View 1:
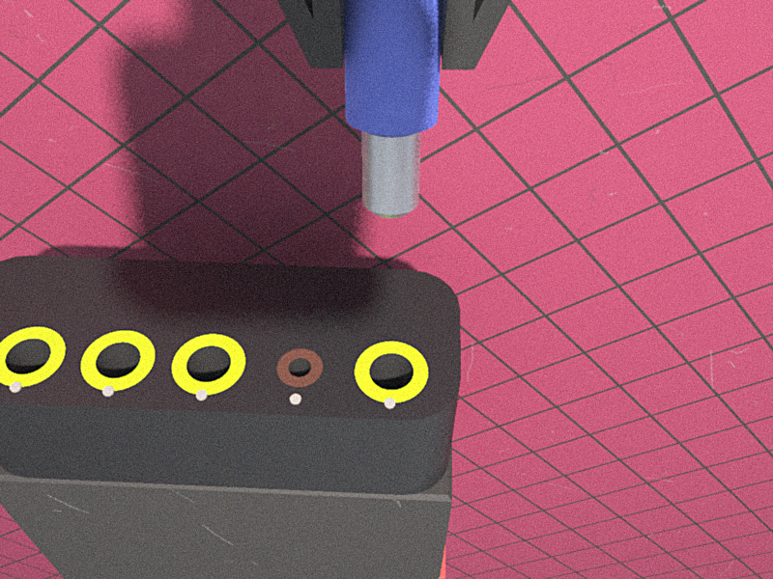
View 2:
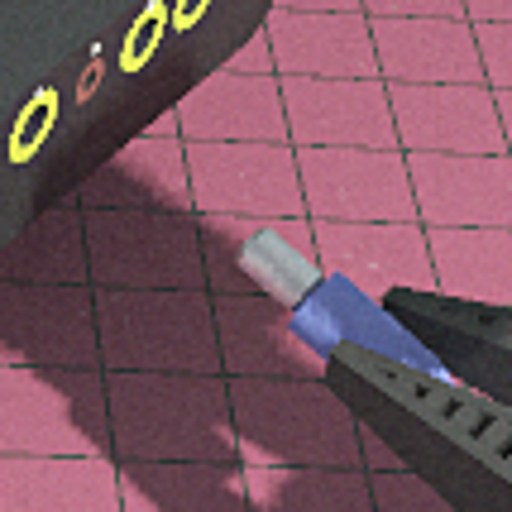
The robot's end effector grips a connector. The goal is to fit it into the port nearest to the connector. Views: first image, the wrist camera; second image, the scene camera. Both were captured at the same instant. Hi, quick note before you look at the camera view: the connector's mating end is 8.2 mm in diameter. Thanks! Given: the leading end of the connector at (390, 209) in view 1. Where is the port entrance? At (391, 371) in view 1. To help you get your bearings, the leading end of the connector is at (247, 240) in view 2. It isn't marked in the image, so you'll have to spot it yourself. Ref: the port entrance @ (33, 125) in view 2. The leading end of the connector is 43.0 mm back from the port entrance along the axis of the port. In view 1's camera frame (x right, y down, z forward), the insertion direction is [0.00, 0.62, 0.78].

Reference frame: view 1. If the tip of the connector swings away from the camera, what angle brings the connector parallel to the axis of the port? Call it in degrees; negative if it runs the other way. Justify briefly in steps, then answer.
Tip at (390, 209)
20 mm back along its center line: (392, 74)
If it were straight, that would be at (392, 98)
The difference has a component of 29.9 px away from the camera
At about 4.77 px/mm, that's 29.9 / 4.77 = 6.3 mm
Its rear end leans asin(6.3 / 20) = 18° that way, so its tip points towards the camera
=> 18
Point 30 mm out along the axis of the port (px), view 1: (393, 267)
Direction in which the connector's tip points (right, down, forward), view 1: [-0.01, 0.84, 0.55]
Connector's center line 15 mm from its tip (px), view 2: (317, 302)
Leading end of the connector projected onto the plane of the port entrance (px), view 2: (35, 124)
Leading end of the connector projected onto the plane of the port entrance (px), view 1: (388, 371)
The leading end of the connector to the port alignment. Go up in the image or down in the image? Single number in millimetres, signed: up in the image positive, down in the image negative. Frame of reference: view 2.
-0.4
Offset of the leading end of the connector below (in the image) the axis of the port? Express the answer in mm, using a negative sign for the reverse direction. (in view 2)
-0.4
